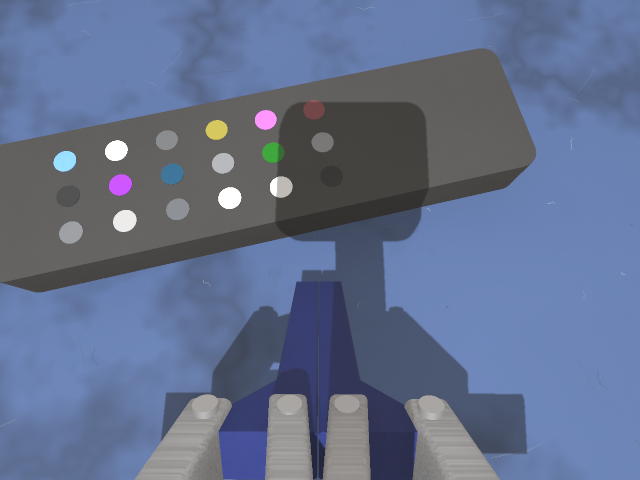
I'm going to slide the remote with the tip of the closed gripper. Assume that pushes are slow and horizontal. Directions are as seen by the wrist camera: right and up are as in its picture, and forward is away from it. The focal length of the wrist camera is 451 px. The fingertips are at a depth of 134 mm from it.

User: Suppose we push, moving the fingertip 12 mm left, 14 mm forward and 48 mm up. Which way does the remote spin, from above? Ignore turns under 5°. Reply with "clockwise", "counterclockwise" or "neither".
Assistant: counterclockwise

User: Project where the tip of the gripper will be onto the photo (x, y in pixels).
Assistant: (282, 146)

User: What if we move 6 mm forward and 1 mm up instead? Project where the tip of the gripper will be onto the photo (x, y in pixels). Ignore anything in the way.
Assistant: (318, 292)

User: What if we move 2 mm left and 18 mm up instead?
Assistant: (313, 237)

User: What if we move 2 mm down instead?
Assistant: (318, 304)
